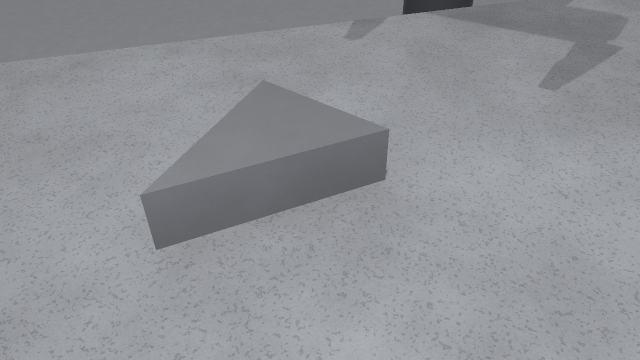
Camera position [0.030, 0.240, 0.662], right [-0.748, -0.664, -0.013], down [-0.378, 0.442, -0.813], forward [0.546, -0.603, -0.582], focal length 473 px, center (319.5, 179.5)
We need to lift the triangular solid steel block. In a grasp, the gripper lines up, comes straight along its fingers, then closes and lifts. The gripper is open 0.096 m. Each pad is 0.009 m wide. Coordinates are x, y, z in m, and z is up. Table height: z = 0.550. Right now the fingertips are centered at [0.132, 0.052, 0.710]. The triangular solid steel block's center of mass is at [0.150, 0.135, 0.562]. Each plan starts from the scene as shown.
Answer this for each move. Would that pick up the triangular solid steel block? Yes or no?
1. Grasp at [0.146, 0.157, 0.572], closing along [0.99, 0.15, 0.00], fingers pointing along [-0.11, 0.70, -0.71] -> No
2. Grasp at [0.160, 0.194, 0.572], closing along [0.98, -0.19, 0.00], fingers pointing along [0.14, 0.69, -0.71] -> No
